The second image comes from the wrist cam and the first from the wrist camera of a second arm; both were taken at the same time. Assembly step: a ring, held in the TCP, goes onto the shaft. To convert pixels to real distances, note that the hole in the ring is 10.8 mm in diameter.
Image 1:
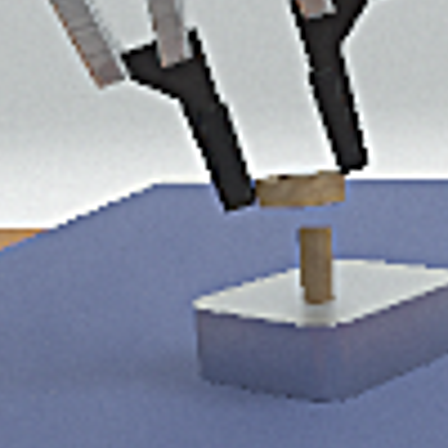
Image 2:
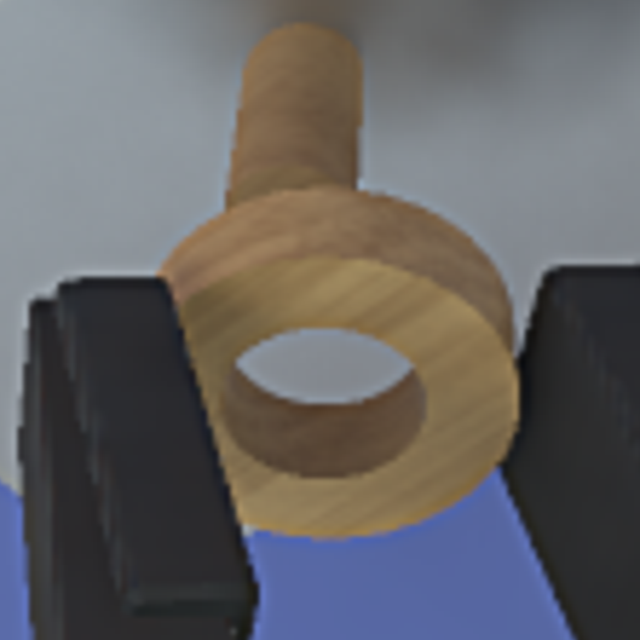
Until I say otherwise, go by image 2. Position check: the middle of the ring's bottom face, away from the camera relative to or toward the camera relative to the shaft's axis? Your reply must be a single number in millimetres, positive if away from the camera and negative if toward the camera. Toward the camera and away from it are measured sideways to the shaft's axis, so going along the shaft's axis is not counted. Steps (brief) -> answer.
Image 2: leading end at (324, 331), shaft at (289, 221)
Image 1: leading end at (301, 203), shaft at (314, 228)
Let g be the gap along the axis, d the offset away from image 2's camera, and s the offset to the right in image 2
s ≈ 2.4 mm
In image 2 it looks 5.9 mm out along the axis: 0.55 g + 0.84 d - 0.02 s = 5.9
In image 1 it looks 5.8 mm out along the axis: 0.98 g + 0.18 d - 0.02 s = 5.8
Solving: g = 5.3 mm, d = 3.6 mm
=> 3.6
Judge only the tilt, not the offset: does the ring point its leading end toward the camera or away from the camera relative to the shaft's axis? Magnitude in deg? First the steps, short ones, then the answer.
Leading end at (324, 331)
10 mm back along its center line: (320, 454)
If it were straight, that would be at (316, 444)
The difference has a component of 9.4 px away from the camera
At about 14.86 px/mm, that's 9.4 / 14.86 = 0.6 mm
Its back end leans asin(0.6 / 10) = 3° that way, so its leading end points toward the camera
=> toward, 3°
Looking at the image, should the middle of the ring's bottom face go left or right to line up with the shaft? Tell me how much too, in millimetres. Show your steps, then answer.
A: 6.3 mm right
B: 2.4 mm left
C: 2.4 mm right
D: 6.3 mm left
Leading end at (324, 331), shaft at (289, 221)
Gap along the axis ≈ 5.2 mm
Pushed straight on, it lands at (328, 278)
Its miss has a component of 43.8 px right
Scale that way ≈ 17.96 px/mm
Offset = 43.8 / 17.96 = 2.4 mm
=> B
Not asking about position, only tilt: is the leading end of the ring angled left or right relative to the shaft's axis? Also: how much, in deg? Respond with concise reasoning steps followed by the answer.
Leading end at (324, 331)
10 mm back along its center line: (320, 454)
If it were straight, that would be at (316, 444)
The difference has a component of 4.7 px right
At about 19.73 px/mm, that's 4.7 / 19.73 = 0.2 mm
Its back end leans asin(0.2 / 10) = 1° that way, so its leading end points left
=> left, 1°
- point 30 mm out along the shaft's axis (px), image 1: (309, 93)
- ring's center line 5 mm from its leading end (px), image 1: (299, 180)
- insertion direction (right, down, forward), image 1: [0.02, 0.99, 0.15]
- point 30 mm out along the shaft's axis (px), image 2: (253, 580)
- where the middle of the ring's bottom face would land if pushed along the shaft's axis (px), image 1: (302, 225)
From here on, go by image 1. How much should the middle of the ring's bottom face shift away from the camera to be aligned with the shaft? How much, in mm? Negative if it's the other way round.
-3.5
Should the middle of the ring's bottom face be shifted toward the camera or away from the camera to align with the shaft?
toward
